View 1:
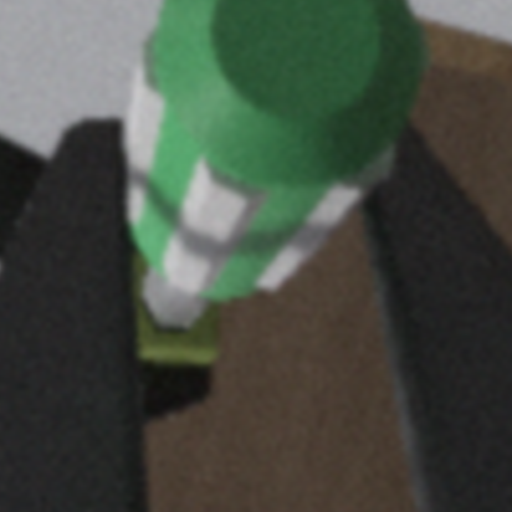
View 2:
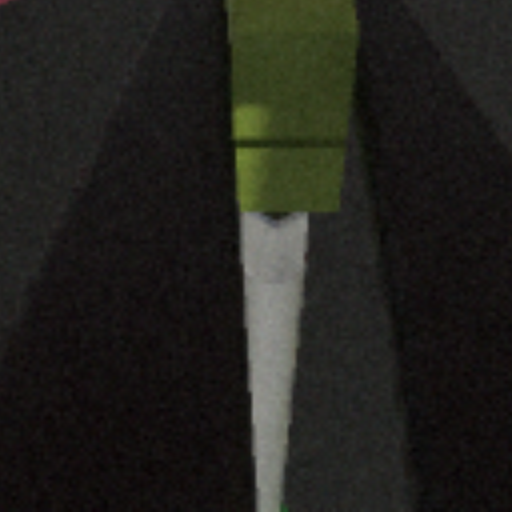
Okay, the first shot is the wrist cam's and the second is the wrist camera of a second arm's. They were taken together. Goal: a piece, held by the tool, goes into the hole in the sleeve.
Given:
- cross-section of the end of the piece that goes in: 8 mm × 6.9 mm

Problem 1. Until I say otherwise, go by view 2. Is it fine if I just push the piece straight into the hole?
Yes. It's lined up and straight, so slide it straight in.
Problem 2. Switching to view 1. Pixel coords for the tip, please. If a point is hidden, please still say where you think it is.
(174, 296)
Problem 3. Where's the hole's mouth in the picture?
(172, 301)
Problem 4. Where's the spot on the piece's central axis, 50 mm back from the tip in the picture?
(198, 244)
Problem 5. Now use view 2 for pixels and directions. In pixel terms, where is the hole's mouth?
(276, 159)
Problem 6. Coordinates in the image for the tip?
(274, 191)
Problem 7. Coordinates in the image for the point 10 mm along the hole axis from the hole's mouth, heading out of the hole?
(271, 218)
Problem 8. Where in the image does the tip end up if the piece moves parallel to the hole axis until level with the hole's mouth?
(277, 159)
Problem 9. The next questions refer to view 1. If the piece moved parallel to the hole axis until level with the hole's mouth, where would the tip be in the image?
(172, 301)
